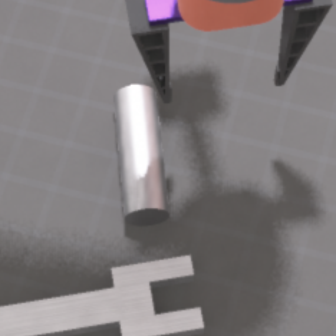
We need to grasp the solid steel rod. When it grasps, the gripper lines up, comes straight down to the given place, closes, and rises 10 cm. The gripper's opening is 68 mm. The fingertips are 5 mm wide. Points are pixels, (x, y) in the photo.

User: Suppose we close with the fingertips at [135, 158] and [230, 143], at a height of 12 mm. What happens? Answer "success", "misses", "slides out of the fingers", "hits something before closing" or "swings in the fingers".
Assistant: hits something before closing
